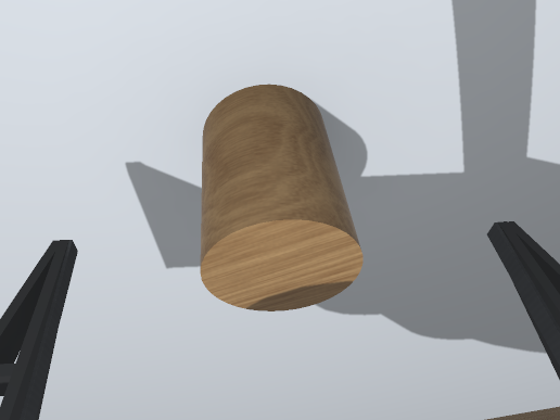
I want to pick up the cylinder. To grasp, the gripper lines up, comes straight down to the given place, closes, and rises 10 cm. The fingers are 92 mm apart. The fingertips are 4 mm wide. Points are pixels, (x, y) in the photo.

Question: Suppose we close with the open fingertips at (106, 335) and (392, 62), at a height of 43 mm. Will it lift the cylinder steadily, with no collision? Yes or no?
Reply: No
